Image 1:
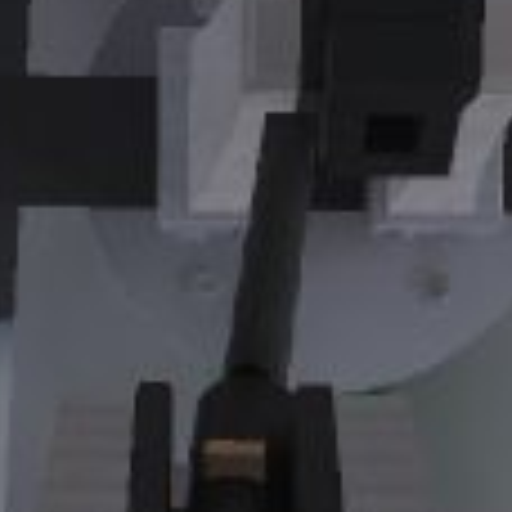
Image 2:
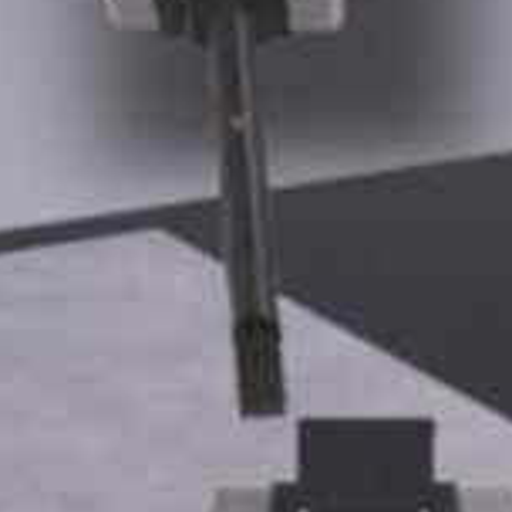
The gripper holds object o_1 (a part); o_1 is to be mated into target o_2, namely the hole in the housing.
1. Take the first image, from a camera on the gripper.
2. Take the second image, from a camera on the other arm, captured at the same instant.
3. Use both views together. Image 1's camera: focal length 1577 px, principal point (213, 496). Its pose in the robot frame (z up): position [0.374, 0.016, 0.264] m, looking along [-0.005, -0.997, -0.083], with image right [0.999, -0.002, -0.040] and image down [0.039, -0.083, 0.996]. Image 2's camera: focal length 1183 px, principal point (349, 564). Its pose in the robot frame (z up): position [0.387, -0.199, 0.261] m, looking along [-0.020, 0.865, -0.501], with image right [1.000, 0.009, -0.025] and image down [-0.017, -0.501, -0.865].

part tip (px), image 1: (290, 132)
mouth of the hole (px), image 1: (392, 136)
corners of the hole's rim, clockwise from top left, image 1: (367, 116), (422, 117), (416, 155), (362, 154)
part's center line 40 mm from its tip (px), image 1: (242, 476)
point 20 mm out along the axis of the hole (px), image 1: (402, 335)
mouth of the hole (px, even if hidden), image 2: (364, 419)
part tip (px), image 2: (262, 411)
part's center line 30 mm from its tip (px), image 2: (235, 76)
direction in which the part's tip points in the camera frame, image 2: [0.09, 0.98, -0.17]
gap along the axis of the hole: 1 mm
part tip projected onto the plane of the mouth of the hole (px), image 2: (262, 420)
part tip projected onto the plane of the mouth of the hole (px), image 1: (290, 125)
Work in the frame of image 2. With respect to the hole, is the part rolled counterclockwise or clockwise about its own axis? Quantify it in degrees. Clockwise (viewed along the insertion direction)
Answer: Unclear from this view: somewhere between 23 degrees clockwise and 8 degrees counterclockwise. A closer look or another angle would help.
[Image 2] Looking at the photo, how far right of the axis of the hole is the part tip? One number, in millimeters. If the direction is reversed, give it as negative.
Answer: -8
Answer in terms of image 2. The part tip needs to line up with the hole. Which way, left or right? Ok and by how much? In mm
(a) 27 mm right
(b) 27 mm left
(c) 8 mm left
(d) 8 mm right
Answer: d
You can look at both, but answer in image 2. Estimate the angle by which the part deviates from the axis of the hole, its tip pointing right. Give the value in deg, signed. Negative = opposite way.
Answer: +5
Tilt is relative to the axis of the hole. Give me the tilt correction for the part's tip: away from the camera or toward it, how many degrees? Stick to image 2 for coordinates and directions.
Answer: Away from the camera, 15°
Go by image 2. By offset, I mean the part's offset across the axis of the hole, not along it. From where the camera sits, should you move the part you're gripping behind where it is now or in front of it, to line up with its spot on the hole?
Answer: In front
